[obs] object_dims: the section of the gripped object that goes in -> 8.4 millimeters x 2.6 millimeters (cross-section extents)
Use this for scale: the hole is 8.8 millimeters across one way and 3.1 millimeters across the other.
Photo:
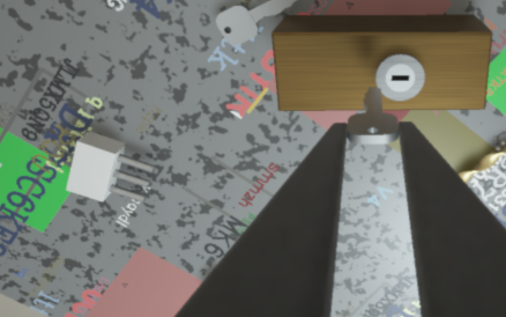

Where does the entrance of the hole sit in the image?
(400, 78)
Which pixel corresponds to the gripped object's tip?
(372, 89)
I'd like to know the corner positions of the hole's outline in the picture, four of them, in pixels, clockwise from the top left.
(391, 75), (409, 75), (409, 80), (391, 81)
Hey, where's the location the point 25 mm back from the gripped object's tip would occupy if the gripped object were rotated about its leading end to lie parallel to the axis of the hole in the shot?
(372, 110)
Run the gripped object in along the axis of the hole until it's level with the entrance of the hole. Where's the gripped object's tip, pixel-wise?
(372, 84)
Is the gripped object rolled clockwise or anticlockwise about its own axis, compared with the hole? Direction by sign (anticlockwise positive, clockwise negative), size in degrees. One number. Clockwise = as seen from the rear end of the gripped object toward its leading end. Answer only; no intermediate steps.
0.6
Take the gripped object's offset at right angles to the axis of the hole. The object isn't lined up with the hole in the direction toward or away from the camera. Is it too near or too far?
Too far
